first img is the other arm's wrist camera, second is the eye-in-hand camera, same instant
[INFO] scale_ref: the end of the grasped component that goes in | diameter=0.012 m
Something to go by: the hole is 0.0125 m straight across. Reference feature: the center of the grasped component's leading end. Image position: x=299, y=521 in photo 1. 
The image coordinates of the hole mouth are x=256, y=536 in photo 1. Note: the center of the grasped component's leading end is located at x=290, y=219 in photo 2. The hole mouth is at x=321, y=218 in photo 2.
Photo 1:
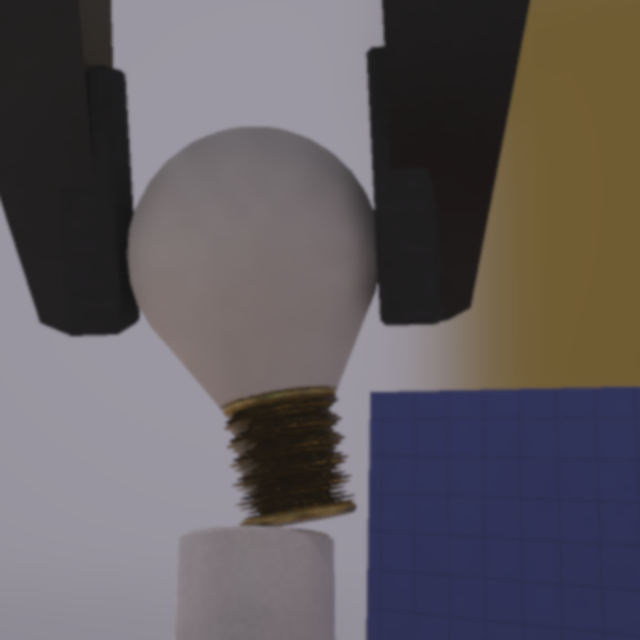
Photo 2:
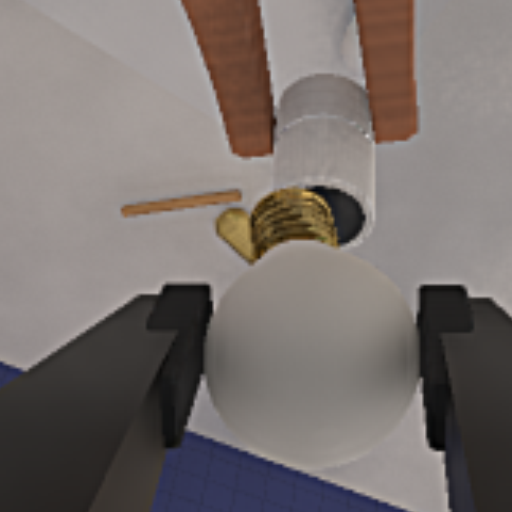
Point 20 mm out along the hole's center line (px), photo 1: x=259, y=338
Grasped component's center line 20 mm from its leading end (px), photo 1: x=266, y=321
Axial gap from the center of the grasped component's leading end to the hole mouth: 1.2 mm
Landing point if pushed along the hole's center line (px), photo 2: x=290, y=213
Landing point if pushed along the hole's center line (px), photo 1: x=299, y=534

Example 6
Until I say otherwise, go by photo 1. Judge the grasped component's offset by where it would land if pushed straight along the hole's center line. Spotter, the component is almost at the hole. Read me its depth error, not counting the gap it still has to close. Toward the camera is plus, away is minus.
+1.5 mm

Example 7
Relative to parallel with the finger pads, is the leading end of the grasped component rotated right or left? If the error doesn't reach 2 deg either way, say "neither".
Right

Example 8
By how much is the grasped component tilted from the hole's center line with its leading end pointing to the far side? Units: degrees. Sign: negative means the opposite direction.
+5.6

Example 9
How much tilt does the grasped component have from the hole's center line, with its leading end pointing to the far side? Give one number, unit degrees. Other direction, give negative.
+5.6

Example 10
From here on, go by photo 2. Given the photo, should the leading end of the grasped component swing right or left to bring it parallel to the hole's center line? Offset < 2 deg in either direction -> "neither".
Right

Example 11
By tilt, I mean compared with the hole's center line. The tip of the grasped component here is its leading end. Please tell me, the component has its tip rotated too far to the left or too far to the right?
Too far to the left.
